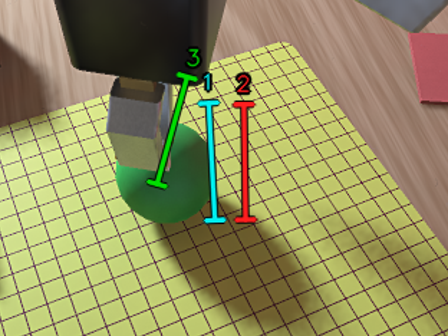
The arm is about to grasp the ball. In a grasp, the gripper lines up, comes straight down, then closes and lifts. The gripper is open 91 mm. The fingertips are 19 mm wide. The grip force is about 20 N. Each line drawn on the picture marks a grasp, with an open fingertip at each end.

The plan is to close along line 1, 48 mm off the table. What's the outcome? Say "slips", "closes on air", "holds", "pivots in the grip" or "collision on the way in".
slips
